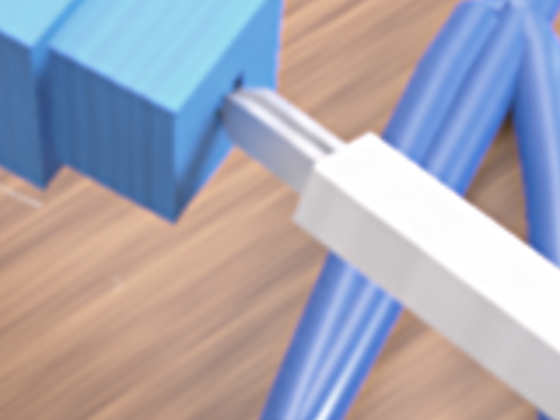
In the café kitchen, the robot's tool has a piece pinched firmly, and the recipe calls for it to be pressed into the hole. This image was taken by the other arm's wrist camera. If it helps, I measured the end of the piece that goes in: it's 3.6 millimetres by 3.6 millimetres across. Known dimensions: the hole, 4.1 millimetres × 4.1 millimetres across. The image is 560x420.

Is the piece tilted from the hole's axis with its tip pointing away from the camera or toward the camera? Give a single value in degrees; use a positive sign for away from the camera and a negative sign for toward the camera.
+6
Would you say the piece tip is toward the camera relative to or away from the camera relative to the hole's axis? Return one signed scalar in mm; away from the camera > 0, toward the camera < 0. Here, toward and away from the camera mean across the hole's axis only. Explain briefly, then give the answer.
Tip at (229, 100), hole at (228, 101)
Gap along the axis ≈ 0.3 mm
Pushed straight in, it lands at (225, 98)
Its miss has a component of 4.0 px toward the camera
Scale that way ≈ 3.65 px/mm
Offset = 4.0 / 3.65 = 1.1 mm
Final answer: -1.1
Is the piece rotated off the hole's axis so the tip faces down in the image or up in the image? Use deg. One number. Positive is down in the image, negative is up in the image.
-9
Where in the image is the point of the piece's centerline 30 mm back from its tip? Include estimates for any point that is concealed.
(535, 328)
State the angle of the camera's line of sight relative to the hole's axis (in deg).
73 deg
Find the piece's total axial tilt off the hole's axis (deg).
10 deg
